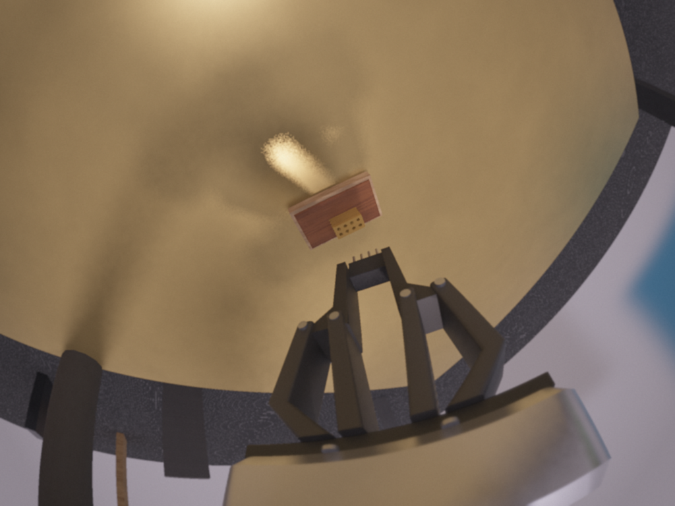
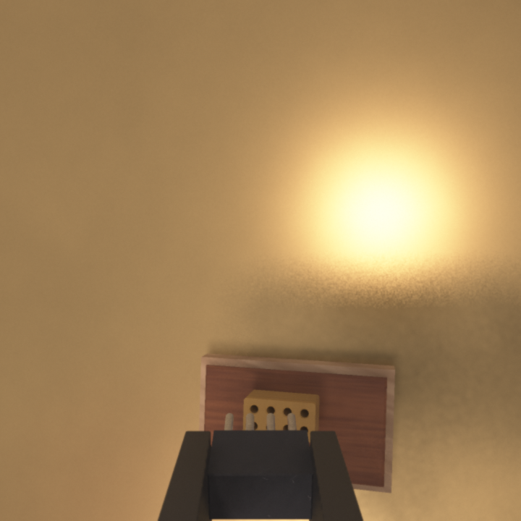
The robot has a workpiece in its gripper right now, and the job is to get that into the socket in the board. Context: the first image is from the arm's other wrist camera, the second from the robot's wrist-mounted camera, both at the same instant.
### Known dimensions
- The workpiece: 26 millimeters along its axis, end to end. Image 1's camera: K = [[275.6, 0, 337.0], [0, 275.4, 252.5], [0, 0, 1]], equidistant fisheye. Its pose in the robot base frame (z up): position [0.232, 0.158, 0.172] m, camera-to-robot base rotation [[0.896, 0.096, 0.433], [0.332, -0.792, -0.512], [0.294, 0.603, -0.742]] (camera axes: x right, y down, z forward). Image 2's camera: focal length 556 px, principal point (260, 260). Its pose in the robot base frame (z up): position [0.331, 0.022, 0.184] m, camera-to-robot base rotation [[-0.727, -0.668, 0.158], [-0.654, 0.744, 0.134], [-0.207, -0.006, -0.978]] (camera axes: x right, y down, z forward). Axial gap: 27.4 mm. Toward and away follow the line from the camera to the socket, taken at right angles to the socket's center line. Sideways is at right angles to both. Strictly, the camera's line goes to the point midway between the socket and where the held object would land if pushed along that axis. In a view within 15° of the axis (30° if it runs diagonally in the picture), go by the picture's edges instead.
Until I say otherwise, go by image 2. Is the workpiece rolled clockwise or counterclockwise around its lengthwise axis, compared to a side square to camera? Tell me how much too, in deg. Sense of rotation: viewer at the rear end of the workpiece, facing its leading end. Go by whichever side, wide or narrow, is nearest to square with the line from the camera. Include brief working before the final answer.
Across its leading end, its midline runs from (226, 425) to (294, 425)
Square to the camera, that would run from (226, 425) to (294, 425)
So it's rolled about 0°
Answer: 0°

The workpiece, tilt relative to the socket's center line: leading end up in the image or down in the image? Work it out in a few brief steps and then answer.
Leading end at (260, 425)
20 mm back along its center line: (260, 478)
If it were straight, that would be at (241, 452)
The difference has a component of 26.5 px down in the image
At about 4.68 px/mm, that's 26.5 / 4.68 = 5.7 mm
Its rear end leans asin(5.7 / 20) = 17° that way, so its leading end points up in the image
Answer: Up

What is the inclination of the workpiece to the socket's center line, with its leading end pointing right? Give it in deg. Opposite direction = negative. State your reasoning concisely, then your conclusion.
Leading end at (260, 425)
20 mm back along its center line: (260, 478)
If it were straight, that would be at (241, 452)
The difference has a component of 18.1 px right
At about 4.56 px/mm, that's 18.1 / 4.56 = 4.0 mm
Its rear end leans asin(4.0 / 20) = 12° that way, so its leading end points left
Answer: -12

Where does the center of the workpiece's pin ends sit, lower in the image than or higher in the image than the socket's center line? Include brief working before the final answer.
Leading end at (260, 425), socket at (278, 420)
Gap along the axis ≈ 27.4 mm
Pushed straight in, it lands at (279, 399)
Its miss has a component of 20.5 px up in the image
Scale that way ≈ 3.37 px/mm
Offset = 20.5 / 3.37 = 6.1 mm
Answer: Higher

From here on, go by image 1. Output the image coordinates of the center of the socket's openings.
(349, 227)

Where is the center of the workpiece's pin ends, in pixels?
(366, 256)

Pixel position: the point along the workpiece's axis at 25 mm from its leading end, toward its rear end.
(370, 278)

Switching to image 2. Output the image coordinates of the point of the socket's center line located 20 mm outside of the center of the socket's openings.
(265, 440)

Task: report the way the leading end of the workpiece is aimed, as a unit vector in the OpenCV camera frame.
[0.00, -0.28, 0.96]

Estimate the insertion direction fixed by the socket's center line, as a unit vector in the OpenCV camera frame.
[0.21, 0.01, 0.98]

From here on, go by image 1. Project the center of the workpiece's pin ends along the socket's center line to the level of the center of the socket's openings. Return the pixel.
(352, 233)
